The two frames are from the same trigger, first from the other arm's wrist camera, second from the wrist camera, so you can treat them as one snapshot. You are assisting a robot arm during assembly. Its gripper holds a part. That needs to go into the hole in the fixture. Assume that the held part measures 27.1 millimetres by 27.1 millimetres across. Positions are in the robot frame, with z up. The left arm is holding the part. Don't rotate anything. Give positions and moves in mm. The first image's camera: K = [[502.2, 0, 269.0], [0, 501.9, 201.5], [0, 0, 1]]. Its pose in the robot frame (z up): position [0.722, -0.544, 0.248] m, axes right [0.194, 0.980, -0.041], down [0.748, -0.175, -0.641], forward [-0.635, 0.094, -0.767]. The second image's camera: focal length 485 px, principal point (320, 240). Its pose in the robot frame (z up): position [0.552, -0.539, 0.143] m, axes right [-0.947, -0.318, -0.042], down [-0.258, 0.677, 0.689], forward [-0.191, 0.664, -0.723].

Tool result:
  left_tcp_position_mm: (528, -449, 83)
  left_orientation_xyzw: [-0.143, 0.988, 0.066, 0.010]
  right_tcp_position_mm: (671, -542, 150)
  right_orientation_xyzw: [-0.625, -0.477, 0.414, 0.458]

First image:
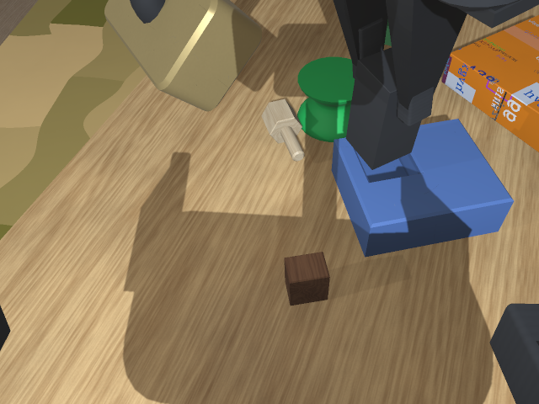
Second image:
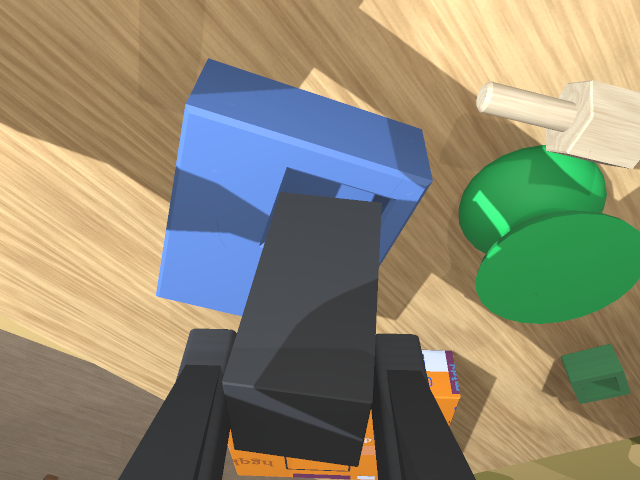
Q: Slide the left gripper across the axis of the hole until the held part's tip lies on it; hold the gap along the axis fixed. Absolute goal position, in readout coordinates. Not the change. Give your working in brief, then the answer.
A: Now at (528, -449, 83)
Move by (-1, 7, 0)
x: 528 - 1 = 527
y: -449 + 7 = -442
z: 83 + 0 = 83
Answer: (527, -442, 83)

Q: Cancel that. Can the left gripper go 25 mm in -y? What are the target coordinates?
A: (528, -474, 83)
